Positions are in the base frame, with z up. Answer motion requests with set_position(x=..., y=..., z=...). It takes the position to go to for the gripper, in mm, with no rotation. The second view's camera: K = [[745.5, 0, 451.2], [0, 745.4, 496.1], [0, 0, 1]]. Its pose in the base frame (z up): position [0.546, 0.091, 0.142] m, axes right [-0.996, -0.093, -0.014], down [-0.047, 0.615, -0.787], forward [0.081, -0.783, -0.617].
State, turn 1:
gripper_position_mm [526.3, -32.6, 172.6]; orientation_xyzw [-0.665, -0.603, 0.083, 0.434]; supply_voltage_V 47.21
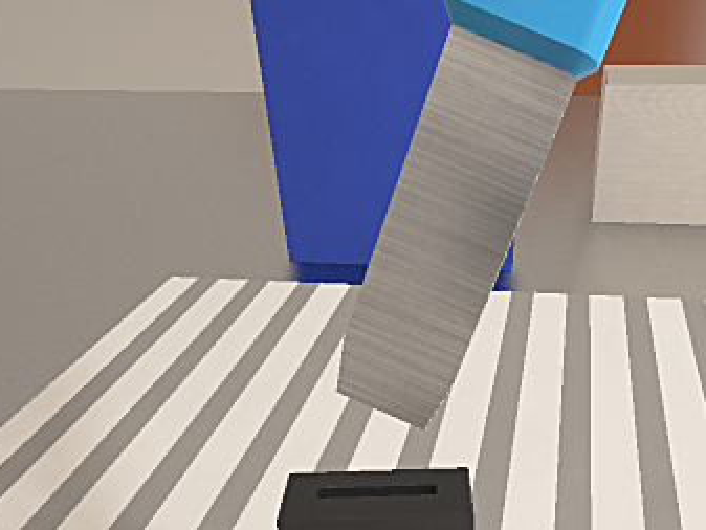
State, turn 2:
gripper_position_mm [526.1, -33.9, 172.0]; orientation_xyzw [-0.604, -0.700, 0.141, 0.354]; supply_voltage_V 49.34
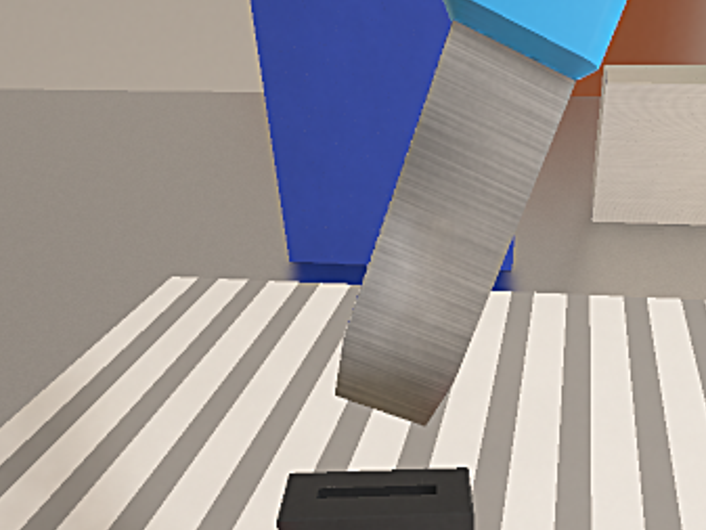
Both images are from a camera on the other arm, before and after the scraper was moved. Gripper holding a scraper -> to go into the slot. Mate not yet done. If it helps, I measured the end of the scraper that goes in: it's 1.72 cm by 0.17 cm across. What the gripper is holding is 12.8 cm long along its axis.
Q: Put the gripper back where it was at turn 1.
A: set_position(x=526.3, y=-32.6, z=172.6)
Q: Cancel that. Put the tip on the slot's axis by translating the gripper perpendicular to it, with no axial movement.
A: set_position(x=526.6, y=-29.5, z=172.3)
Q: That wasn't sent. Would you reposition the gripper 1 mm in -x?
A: set_position(x=525.1, y=-33.9, z=172.0)
